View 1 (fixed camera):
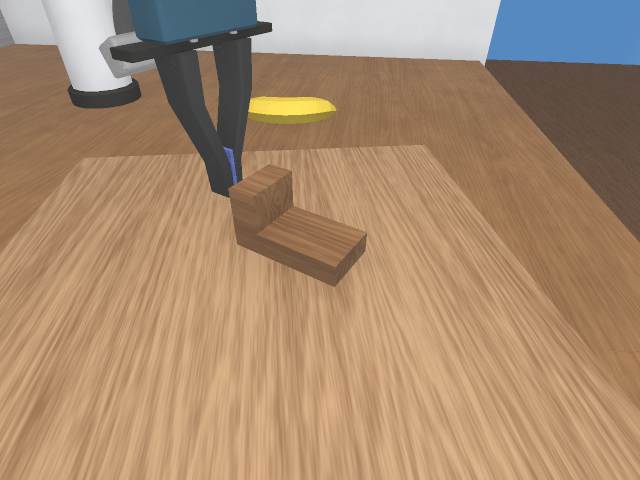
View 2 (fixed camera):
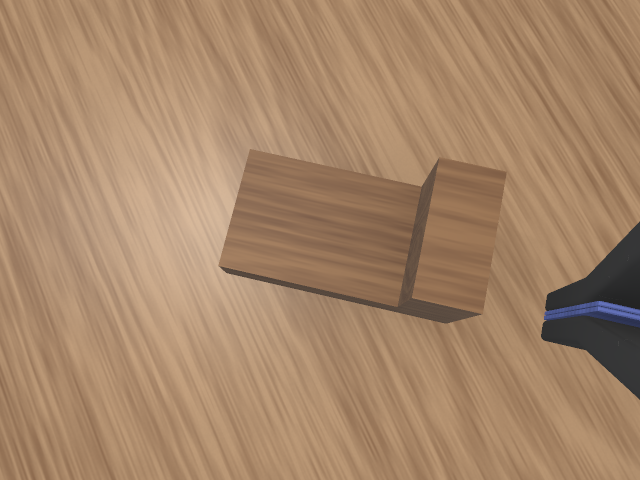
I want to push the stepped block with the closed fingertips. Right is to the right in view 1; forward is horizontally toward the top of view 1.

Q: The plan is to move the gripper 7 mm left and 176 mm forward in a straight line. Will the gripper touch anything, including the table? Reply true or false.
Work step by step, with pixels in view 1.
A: Path of the gripper's tip: [227, 190] to [250, 115]
Height above the table: 16 mm to 16 mm
Nothing is in the way.
Answer: false
